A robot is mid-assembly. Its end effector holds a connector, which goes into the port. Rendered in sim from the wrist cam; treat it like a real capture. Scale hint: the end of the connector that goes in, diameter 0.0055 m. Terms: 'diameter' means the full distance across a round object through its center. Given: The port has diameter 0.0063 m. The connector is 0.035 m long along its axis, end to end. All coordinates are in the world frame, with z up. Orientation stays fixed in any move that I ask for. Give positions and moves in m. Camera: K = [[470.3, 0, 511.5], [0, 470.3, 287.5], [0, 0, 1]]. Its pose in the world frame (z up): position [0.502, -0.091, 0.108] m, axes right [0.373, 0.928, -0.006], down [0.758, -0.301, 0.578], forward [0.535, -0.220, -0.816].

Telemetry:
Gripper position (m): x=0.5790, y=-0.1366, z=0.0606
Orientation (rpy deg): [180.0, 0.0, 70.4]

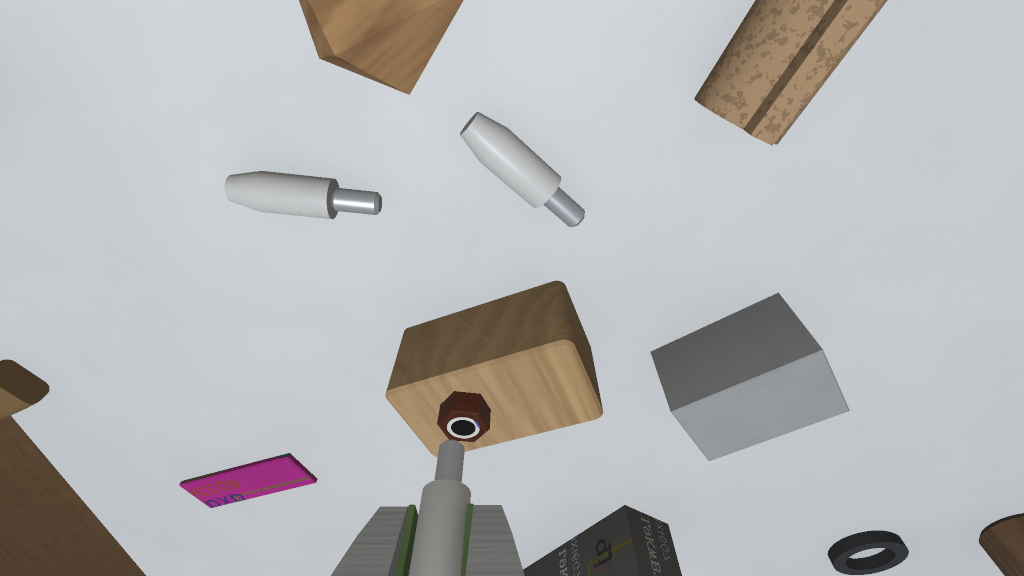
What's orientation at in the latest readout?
[180.0, 0.0, 70.4]
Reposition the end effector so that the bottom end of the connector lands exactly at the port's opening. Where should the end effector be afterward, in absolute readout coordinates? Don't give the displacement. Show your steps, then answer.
Now at x=0.5790, y=-0.1366, z=0.0606
Move by x=0.0100, y=-0.0034, z=-0.0128
x: 0.5790 + 0.0100 = 0.5890
y: -0.1366 - 0.0034 = -0.1400
z: 0.0606 - 0.0128 = 0.0478
=> x=0.5890, y=-0.1400, z=0.0478
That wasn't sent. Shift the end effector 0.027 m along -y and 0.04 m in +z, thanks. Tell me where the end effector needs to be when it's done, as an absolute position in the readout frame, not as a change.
x=0.5790, y=-0.1636, z=0.1006
